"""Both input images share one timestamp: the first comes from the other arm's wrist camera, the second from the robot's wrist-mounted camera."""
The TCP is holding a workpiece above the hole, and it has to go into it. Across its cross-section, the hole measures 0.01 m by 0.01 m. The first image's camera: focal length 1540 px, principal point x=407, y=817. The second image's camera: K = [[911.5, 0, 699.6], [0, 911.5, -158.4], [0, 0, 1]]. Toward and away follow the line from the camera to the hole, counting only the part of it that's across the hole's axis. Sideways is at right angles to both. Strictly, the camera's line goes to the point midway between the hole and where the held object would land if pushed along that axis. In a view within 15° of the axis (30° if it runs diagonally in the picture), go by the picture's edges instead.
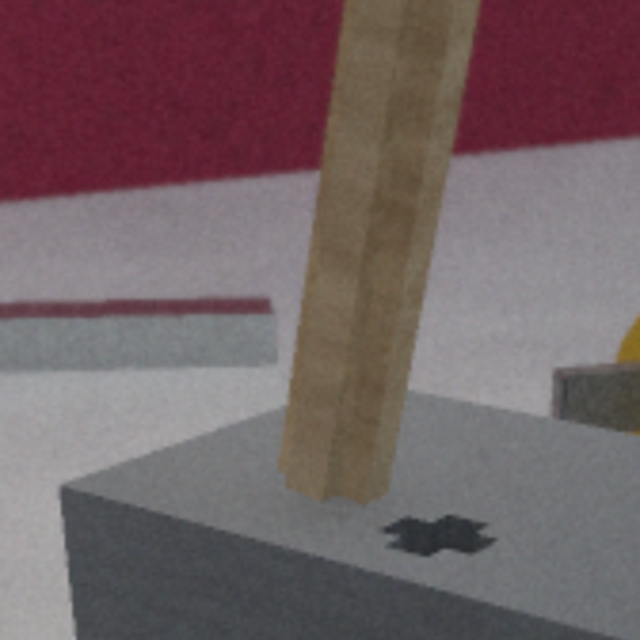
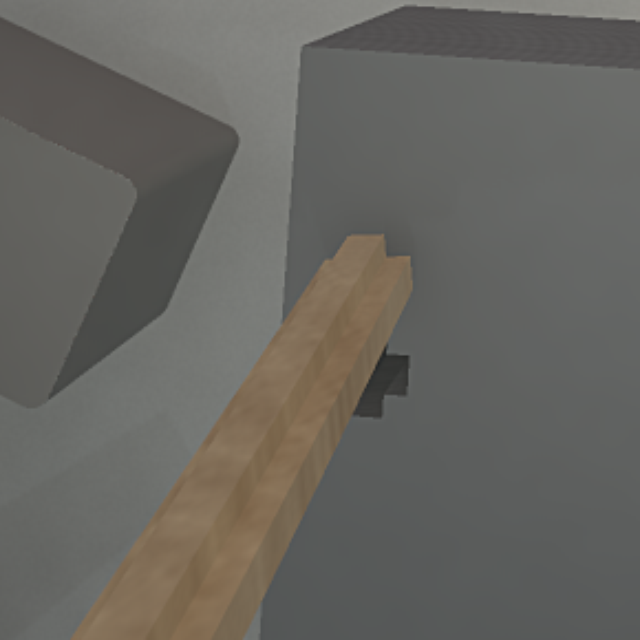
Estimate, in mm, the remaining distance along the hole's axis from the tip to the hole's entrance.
2 mm
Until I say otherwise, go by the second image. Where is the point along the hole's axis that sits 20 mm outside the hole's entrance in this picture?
x=276, y=489
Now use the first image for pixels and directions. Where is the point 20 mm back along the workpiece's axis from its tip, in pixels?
x=369, y=260
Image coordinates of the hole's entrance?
x=438, y=535
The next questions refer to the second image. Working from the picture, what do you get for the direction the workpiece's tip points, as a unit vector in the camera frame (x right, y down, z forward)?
[-0.01, -0.13, 0.99]
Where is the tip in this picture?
x=369, y=274
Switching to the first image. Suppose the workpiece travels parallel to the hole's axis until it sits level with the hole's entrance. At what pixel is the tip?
x=332, y=505
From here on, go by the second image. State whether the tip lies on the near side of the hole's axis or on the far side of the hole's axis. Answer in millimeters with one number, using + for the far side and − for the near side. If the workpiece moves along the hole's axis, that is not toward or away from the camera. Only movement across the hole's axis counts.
-10
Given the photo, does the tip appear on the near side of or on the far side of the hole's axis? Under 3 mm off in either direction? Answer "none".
near side
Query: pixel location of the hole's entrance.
x=365, y=372
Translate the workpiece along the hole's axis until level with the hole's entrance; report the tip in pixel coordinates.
x=377, y=265
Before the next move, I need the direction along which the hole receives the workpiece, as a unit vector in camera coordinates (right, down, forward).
[0.05, 0.03, 1.00]
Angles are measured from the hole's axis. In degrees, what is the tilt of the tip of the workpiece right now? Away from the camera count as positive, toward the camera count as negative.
-5°
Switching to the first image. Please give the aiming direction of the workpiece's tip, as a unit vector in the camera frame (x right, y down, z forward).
[-0.18, 0.82, 0.54]
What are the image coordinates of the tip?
x=332, y=482
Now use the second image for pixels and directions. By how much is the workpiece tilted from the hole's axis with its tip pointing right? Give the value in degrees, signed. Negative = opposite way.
-9
